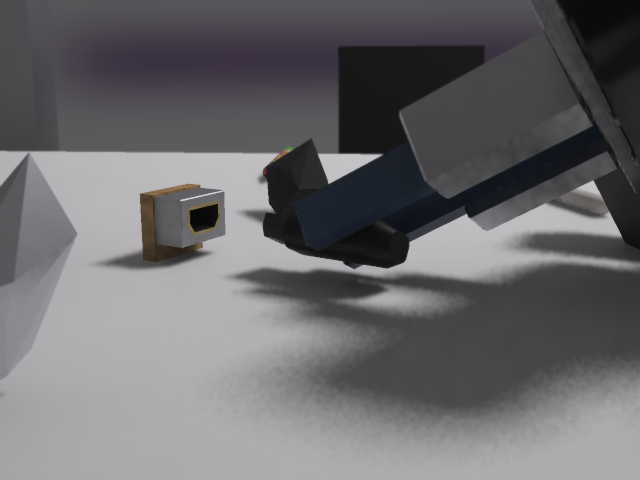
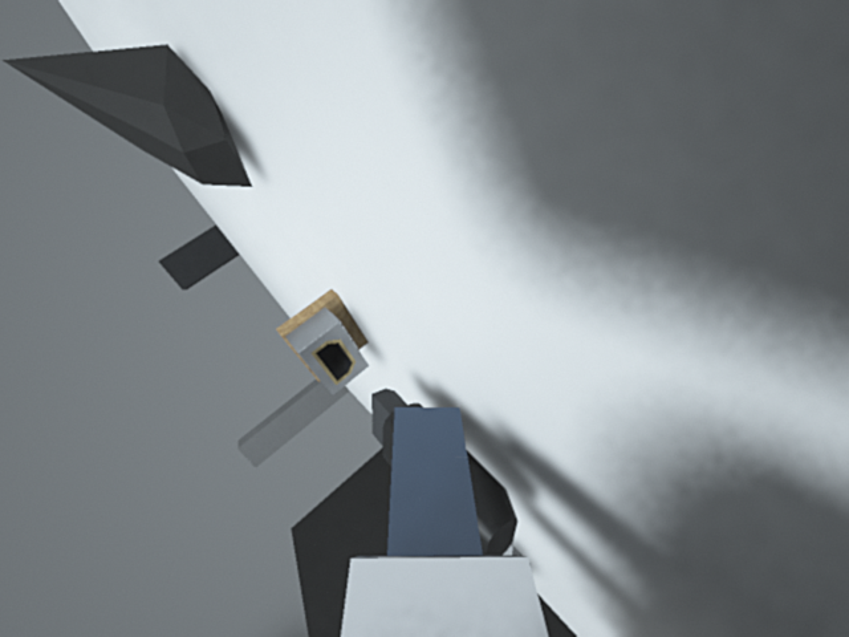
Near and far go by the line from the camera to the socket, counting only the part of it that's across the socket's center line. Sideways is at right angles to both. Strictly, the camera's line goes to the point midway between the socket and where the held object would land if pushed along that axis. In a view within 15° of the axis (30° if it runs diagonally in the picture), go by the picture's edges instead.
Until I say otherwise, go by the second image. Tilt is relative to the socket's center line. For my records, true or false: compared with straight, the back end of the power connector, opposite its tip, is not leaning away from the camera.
False

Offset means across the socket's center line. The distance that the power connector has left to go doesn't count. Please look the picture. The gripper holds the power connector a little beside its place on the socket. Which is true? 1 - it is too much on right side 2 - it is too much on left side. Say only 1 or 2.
1

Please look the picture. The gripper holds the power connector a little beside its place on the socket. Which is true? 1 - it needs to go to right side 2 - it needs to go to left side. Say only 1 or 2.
2

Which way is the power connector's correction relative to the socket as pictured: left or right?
Left

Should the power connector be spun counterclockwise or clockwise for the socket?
Counterclockwise

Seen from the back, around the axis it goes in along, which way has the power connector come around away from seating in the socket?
Clockwise
